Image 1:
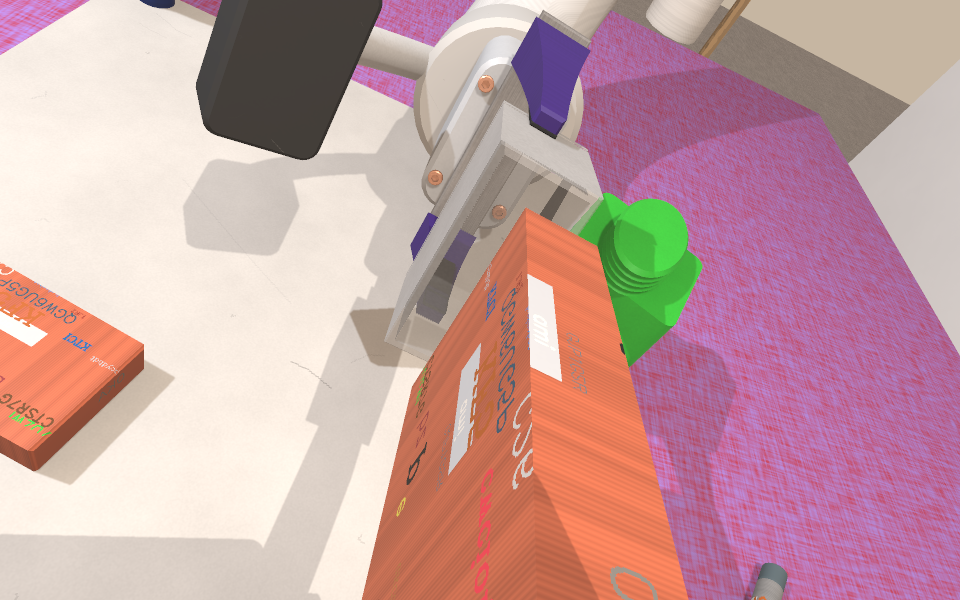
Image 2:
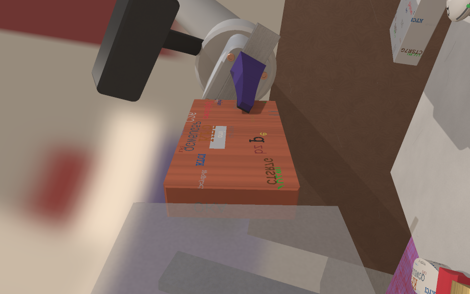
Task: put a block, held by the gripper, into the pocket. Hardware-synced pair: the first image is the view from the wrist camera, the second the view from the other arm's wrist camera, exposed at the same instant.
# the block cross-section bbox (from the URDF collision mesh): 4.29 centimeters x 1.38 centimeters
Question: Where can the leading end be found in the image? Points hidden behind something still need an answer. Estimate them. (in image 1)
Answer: (497, 319)

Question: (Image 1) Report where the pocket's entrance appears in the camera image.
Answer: (485, 276)

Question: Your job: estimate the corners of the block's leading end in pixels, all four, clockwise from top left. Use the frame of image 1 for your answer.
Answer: (527, 212), (589, 245), (472, 407), (418, 382)

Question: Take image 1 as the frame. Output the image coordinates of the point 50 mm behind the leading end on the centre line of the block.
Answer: (484, 563)

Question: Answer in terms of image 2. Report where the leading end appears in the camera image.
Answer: (231, 204)

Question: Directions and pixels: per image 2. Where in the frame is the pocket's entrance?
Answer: (234, 235)

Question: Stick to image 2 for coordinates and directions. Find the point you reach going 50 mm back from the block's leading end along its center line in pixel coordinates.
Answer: (233, 133)

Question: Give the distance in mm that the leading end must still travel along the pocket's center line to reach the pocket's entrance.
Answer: 16 mm

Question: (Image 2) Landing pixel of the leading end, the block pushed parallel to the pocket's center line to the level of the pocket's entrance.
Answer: (229, 242)

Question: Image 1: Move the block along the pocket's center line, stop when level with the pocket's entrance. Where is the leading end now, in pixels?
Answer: (499, 277)

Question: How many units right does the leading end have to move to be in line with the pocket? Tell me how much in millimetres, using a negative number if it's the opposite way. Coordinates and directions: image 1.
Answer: -3

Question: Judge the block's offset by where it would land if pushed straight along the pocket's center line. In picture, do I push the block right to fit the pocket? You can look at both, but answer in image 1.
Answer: No

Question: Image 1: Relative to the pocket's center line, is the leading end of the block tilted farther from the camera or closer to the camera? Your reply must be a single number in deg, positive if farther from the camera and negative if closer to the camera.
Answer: 0

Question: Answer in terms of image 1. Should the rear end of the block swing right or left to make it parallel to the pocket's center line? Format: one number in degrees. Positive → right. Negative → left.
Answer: 0

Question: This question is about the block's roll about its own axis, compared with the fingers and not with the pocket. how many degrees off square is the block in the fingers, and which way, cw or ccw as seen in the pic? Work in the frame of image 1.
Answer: 28° cw

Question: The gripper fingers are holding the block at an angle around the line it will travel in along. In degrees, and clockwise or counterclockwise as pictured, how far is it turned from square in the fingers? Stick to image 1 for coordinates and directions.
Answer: 28 degrees, clockwise

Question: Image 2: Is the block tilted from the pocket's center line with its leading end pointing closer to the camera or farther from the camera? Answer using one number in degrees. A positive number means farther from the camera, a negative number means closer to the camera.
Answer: 0
